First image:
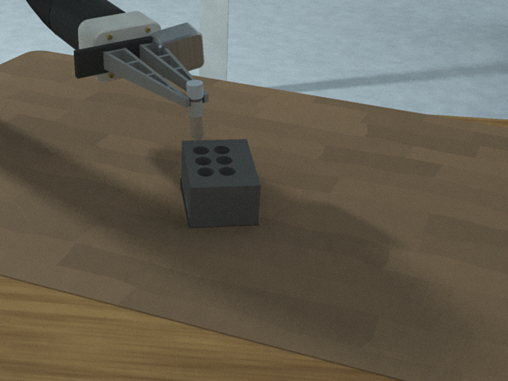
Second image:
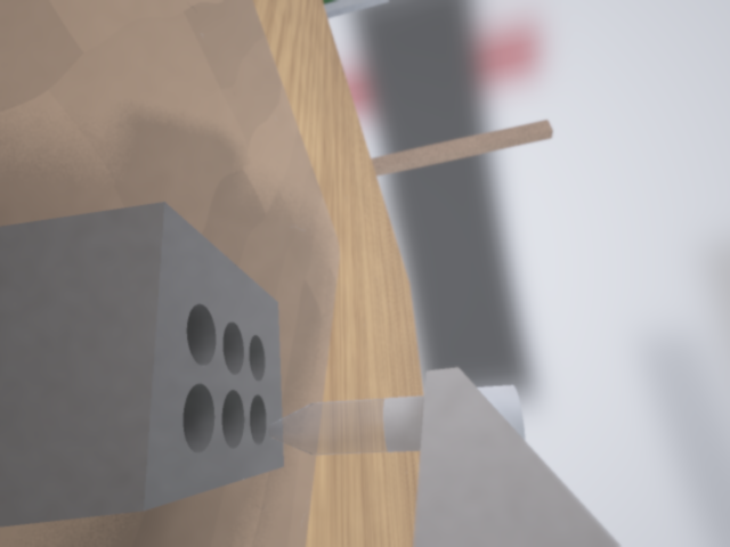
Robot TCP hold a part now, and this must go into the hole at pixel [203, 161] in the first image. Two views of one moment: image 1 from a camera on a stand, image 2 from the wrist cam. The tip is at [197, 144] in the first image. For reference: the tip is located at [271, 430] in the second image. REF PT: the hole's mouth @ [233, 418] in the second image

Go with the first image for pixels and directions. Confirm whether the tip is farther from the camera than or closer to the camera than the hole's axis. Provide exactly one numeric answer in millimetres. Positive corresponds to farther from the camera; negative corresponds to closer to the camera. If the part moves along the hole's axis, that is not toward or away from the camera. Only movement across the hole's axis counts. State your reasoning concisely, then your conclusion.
The first image: tip at [197, 144], hole at [203, 161]
The second image: tip at [271, 430], hole at [233, 418]
Let g be the gap along the axis, d the offset away from the first image's camera, and s the offset to the right in the first image
s ≈ -4.5 mm
In the first image it looks 12.6 mm out along the axis: 0.86 g + 0.5 d = 12.6
In the second image it looks 7.2 mm out along the axis: 0.92 g - 0.37 d + 0.07 s = 7.2
Solving: g = 10.8 mm, d = 6.6 mm
So: 6.6

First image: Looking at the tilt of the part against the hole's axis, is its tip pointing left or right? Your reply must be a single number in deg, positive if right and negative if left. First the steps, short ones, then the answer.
Tip at [197, 144]
30 mm back along its center line: [195, 107]
If it were straight, that would be at [198, 108]
The difference has a component of 2.9 px left
At about 1.36 px/mm, that's 2.9 / 1.36 = 2.1 mm
Its rear end leans asin(2.1 / 30) = 4° that way, so its tip points right
So: 4

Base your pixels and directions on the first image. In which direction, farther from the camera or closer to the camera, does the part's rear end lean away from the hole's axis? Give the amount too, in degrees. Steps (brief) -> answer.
If it were straight, the part would be seen about 61° from end-on
It's seen about 64° from end-on
Its rear end leans 64 - 61 = 3° farther from the camera, so its tip points closer to the camera
So: 3° farther
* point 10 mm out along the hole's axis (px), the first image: [203, 149]
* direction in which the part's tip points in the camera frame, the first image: [0.02, 0.88, 0.48]
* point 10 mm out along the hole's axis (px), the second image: [277, 413]
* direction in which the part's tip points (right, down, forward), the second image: [-0.99, 0.10, 0.13]
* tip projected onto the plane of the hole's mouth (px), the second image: [220, 436]
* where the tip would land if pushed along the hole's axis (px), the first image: [197, 156]

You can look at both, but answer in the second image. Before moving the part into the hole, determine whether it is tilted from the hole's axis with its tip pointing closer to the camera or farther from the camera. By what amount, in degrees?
4° farther

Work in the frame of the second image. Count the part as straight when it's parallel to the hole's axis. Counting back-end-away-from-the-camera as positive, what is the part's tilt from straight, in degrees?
-4 degrees
